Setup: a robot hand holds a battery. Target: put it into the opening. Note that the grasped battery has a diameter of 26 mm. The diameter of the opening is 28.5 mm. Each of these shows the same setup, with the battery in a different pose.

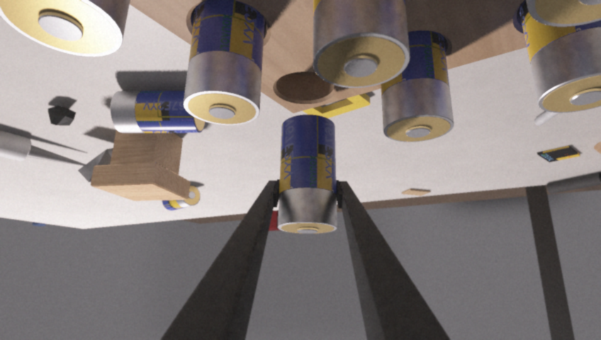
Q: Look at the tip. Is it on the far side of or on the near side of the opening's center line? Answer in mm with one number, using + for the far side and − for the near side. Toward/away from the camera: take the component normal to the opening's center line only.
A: 4.7

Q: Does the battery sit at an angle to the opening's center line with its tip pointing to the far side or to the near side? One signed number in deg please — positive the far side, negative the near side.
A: 2

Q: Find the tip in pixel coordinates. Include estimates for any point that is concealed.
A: (308, 126)

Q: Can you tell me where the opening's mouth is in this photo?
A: (304, 89)

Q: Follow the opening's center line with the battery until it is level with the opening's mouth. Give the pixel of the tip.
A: (308, 94)

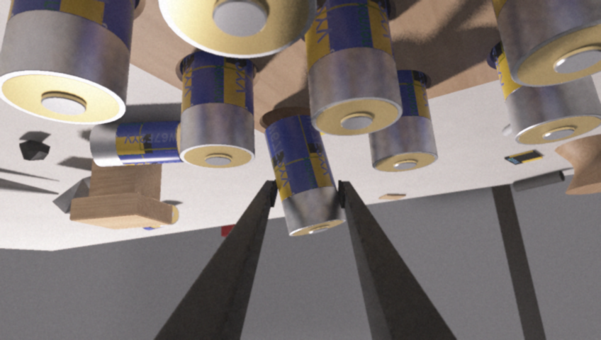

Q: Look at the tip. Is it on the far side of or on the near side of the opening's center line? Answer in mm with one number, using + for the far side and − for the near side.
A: -5.1

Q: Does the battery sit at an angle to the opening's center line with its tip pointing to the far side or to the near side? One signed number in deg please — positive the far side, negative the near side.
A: 0

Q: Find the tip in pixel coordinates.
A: (290, 127)

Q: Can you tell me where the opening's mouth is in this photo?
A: (290, 121)

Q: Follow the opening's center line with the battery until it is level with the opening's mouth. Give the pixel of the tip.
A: (289, 116)

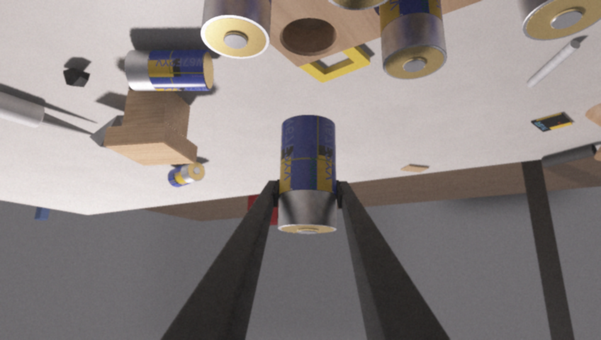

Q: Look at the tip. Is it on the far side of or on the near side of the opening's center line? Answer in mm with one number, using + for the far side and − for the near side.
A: 0.0

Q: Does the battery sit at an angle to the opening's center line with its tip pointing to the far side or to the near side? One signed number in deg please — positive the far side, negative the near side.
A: 0

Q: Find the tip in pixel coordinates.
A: (308, 125)

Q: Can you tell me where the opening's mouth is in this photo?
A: (309, 38)

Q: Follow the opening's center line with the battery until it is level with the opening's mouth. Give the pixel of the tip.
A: (309, 38)

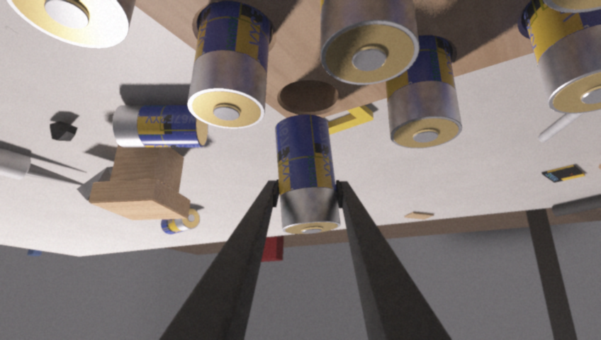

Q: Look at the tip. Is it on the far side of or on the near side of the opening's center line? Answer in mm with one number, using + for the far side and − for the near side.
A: 5.0

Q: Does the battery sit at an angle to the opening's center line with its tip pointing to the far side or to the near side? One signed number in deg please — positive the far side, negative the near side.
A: -2

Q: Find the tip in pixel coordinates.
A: (301, 126)

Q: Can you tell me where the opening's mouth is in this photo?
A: (309, 99)

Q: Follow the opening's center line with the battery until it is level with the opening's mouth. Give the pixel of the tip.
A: (301, 104)

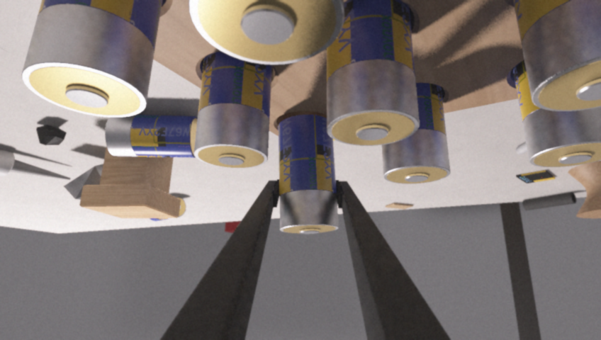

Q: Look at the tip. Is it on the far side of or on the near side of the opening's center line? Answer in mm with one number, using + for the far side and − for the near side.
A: -6.1

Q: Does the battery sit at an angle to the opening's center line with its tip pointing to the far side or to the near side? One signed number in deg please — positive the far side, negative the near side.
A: 0

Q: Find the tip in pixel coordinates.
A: (305, 125)

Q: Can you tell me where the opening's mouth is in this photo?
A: (304, 125)

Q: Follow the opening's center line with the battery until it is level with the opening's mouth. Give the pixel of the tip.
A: (305, 119)

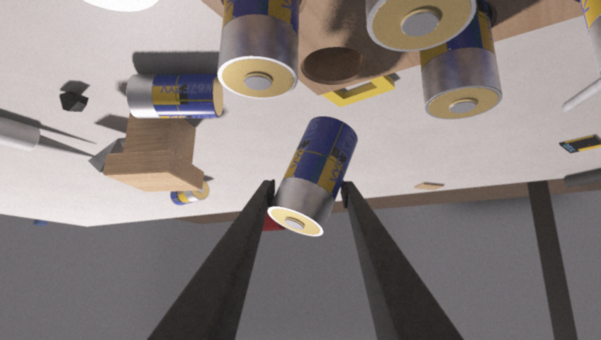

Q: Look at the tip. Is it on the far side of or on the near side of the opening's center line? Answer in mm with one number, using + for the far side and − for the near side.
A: 18.7

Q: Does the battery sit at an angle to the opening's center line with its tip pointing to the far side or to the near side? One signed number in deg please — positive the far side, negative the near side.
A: 12

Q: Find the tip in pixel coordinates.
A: (332, 132)

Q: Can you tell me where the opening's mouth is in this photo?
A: (334, 67)

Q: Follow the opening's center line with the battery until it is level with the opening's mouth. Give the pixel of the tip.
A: (332, 88)

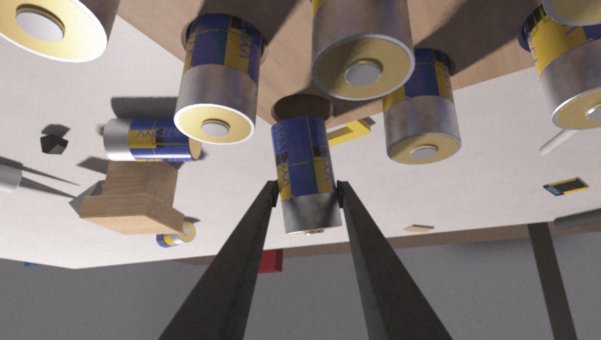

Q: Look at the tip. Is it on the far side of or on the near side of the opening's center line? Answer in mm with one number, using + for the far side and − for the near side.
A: 2.7

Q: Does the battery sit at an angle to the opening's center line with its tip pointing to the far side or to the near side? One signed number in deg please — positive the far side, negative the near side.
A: -13

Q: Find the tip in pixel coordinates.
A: (297, 125)

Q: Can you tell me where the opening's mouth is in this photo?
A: (303, 113)

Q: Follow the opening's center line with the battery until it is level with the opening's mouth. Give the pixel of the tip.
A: (297, 116)

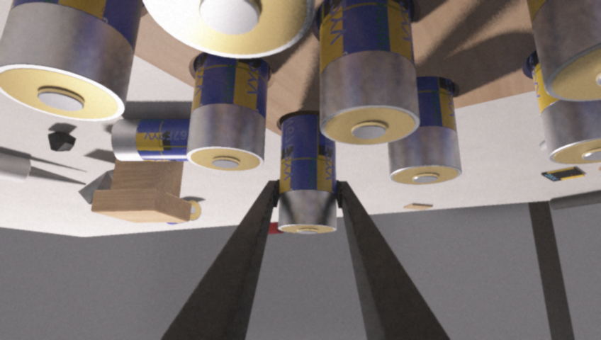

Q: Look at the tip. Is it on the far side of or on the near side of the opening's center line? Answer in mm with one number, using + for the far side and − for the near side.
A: 0.6

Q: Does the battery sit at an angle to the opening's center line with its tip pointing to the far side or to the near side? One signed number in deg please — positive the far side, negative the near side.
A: 0

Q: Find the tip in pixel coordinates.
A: (308, 125)

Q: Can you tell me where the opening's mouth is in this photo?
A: (308, 125)

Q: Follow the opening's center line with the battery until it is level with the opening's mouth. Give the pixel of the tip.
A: (308, 125)
